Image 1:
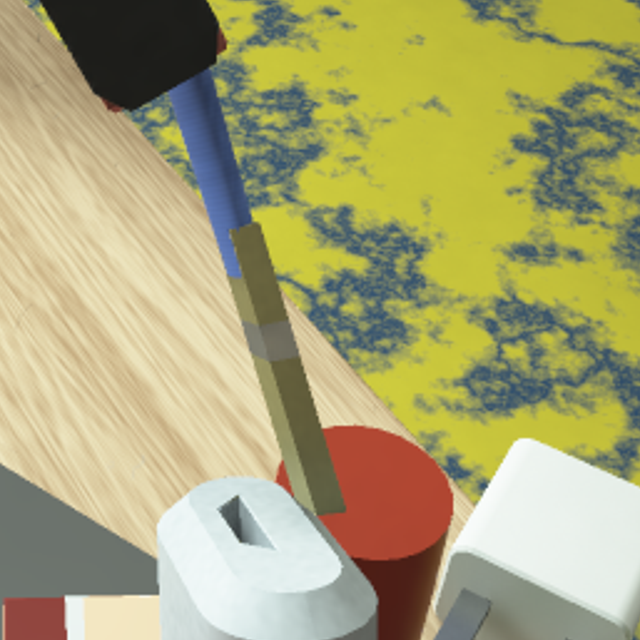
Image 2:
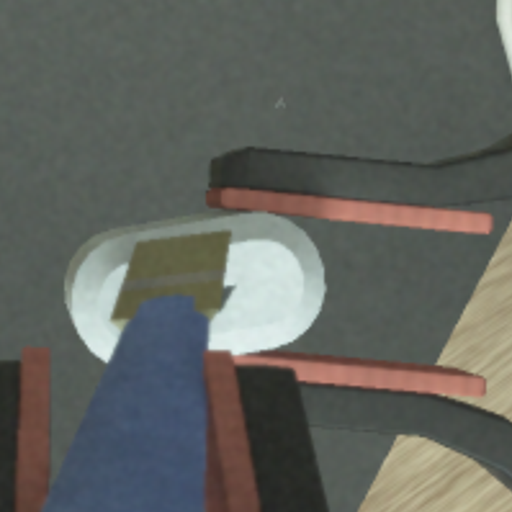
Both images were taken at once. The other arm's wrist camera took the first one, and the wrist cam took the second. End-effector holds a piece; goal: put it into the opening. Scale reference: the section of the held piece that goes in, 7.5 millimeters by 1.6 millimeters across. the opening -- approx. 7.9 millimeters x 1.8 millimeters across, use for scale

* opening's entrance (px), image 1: [243, 523]
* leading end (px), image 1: [317, 504]
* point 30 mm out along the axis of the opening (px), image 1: [236, 40]
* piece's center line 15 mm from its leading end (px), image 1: [247, 275]
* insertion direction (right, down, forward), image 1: [0.03, 0.97, 0.26]
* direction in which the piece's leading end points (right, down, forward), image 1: [0.29, 0.95, 0.08]
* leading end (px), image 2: [185, 244]
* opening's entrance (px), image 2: [188, 305]
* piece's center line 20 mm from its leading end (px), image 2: [163, 335]
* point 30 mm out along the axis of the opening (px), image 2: [245, 343]
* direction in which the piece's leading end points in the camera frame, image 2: [0.18, -0.10, 0.98]
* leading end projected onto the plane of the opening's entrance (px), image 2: [184, 244]
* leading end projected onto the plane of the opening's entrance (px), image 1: [317, 517]

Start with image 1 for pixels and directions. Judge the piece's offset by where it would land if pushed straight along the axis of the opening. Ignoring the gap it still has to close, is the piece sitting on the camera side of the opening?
No

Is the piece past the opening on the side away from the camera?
Yes

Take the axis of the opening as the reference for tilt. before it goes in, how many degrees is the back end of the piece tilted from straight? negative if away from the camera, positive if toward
-8.7°

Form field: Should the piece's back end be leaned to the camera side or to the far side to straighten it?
The back end should be leaned 8.7° to the camera side.

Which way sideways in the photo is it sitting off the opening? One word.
right

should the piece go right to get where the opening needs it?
no

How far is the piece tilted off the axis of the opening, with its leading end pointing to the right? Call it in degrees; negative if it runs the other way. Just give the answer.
16.2

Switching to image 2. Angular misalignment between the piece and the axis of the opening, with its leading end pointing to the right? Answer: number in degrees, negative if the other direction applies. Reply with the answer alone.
10.6

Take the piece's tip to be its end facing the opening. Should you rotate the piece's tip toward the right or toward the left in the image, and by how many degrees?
Toward the left, 10.6°
